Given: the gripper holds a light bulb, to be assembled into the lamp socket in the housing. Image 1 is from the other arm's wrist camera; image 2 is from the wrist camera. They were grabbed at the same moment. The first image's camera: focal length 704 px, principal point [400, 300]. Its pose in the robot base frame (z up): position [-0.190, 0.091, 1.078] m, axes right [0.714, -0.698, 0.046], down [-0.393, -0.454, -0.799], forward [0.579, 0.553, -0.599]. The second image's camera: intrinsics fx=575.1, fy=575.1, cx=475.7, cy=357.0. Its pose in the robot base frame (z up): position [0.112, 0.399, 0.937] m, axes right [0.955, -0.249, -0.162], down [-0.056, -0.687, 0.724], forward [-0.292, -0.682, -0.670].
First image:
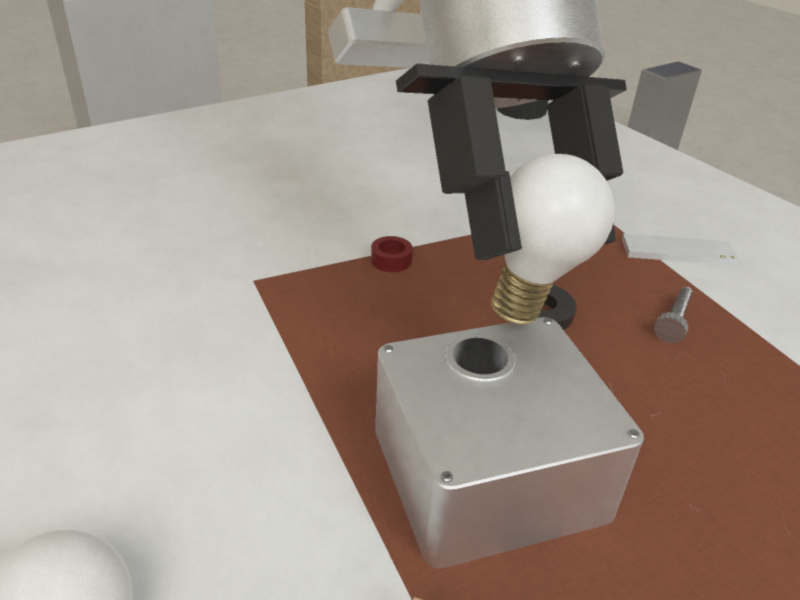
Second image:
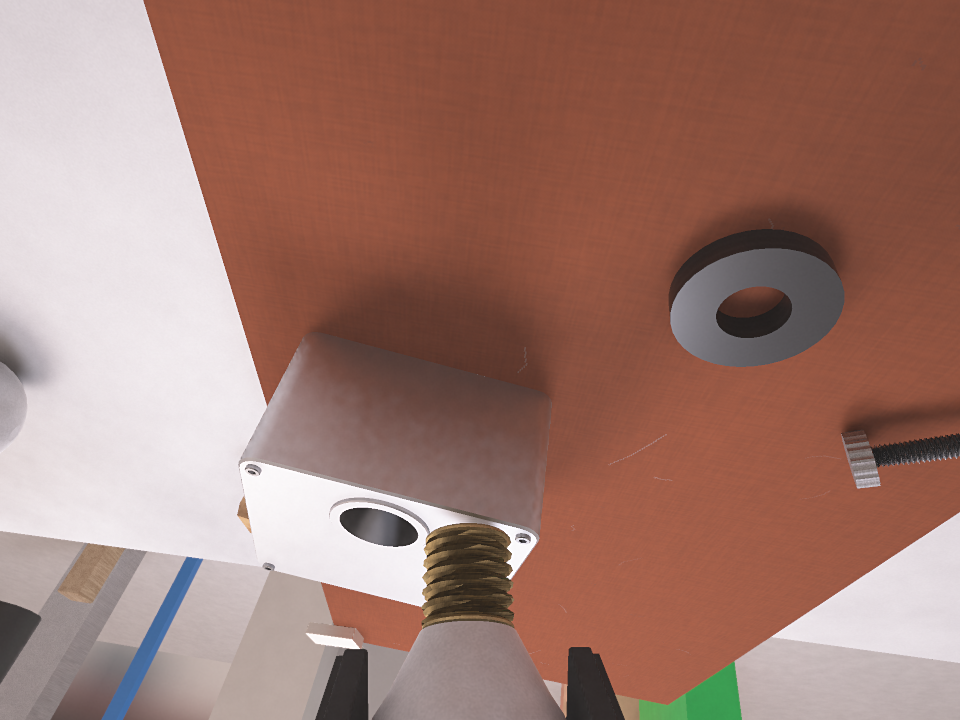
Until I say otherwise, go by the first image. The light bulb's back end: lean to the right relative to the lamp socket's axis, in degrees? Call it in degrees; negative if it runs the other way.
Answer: 11
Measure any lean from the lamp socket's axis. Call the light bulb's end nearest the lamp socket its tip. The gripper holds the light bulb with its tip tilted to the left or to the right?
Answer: The tip is tilted to the left.
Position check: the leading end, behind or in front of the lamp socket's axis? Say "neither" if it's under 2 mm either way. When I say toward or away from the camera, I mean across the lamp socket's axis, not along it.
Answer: behind
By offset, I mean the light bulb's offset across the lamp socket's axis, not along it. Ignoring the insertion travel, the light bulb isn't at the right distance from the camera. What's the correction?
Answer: Bring it closer to the camera.
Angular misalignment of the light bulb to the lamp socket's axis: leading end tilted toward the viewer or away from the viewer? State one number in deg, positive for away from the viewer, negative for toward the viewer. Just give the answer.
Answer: -3
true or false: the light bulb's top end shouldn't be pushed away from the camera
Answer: true
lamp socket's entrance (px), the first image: [480, 355]
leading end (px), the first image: [513, 309]
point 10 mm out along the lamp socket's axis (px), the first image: [482, 339]
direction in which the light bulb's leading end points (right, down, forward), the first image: [-0.24, 0.79, 0.57]
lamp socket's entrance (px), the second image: [378, 528]
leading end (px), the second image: [467, 538]
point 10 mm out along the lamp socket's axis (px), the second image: [370, 557]
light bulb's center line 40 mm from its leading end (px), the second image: [468, 693]
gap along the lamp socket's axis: 6 mm
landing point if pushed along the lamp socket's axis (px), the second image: [471, 519]
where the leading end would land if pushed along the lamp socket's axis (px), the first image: [512, 319]
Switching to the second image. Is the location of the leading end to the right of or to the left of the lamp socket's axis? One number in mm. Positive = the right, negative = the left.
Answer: 28
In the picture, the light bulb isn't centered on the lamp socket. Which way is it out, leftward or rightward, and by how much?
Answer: Rightward, 28 mm
